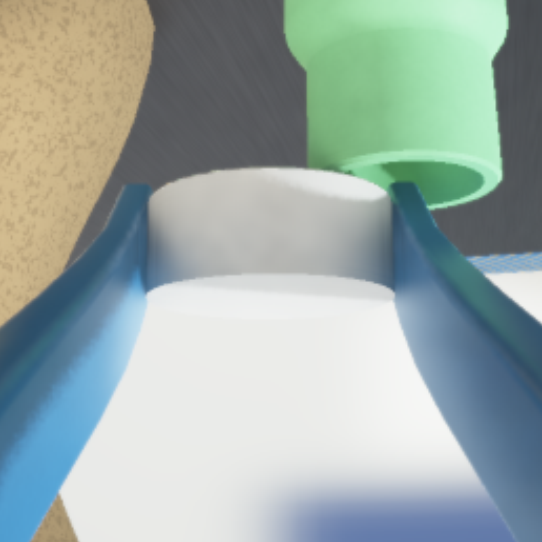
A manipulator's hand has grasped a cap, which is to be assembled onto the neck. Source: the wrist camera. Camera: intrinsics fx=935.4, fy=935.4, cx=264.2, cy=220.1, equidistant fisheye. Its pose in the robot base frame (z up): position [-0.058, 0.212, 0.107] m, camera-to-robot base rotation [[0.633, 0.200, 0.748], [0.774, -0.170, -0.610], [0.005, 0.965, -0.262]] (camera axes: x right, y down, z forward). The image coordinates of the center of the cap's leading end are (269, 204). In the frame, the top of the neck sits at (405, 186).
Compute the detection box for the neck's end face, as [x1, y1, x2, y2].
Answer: [313, 155, 498, 211]
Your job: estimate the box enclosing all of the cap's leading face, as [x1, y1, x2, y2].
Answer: [148, 166, 391, 234]
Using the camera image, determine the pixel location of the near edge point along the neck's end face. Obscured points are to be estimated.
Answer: (411, 155)
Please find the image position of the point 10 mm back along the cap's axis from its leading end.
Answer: (270, 282)
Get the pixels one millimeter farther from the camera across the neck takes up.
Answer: 2.4
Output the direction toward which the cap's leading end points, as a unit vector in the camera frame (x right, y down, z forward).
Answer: [-0.01, -0.97, 0.26]
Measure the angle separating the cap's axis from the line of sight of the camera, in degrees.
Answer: 74°
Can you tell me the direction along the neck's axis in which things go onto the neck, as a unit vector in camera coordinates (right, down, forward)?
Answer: [-0.01, -0.97, 0.26]
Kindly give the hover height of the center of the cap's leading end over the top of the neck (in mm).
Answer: 2 mm
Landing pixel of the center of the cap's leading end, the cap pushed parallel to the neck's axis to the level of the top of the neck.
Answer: (269, 189)
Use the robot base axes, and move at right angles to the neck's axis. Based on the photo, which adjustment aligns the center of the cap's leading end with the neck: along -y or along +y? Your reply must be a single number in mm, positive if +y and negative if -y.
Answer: 14
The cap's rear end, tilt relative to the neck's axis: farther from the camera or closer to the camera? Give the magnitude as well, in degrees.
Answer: 0°
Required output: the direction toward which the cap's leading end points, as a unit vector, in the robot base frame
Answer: [0.00, 0.00, -1.00]
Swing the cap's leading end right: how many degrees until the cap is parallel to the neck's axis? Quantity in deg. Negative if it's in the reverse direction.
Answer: 0
